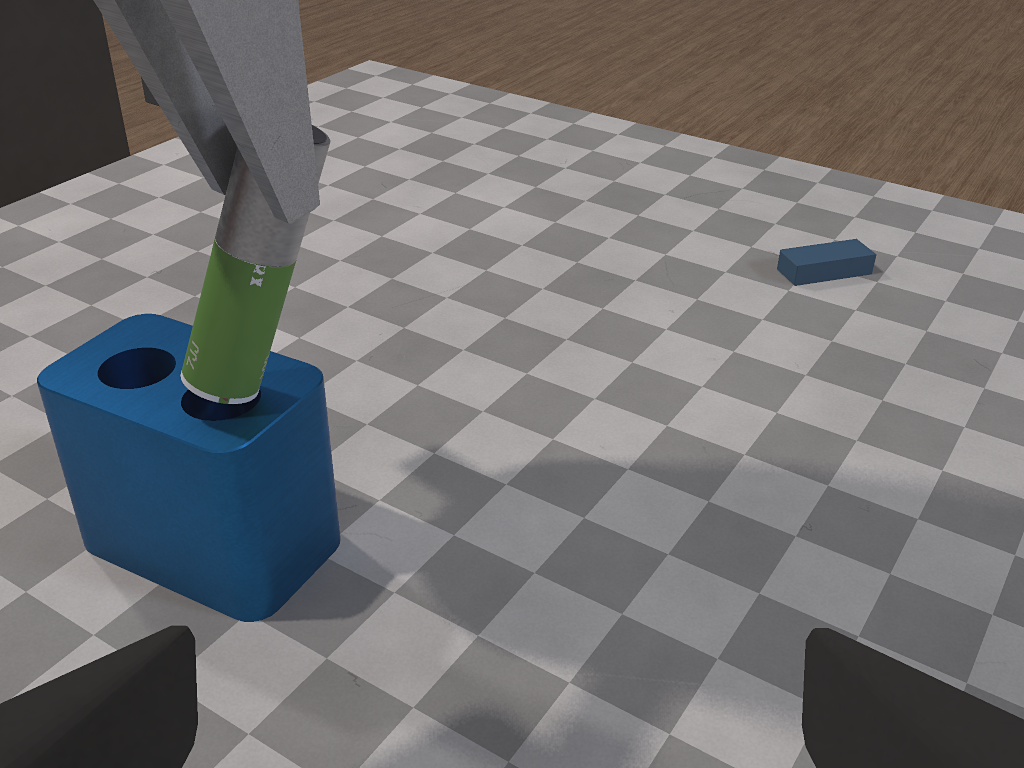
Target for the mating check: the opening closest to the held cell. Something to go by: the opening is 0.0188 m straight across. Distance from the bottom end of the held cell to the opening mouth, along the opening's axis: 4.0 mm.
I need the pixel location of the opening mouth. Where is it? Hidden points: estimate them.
(221, 397)
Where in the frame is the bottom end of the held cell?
(219, 384)
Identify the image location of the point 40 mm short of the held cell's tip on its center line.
(260, 232)
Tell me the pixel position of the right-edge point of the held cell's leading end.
(257, 389)
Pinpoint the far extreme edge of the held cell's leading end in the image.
(216, 364)
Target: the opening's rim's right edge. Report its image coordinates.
(260, 391)
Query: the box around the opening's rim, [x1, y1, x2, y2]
[181, 375, 261, 420]
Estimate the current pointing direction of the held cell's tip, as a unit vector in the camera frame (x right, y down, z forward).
[-0.34, 0.84, 0.42]
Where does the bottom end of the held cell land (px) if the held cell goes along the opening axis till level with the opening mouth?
(222, 397)
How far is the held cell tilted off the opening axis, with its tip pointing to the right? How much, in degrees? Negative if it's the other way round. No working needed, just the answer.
-21
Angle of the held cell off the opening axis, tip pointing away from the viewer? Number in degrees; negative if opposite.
-1
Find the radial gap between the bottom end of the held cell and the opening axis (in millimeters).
0 mm
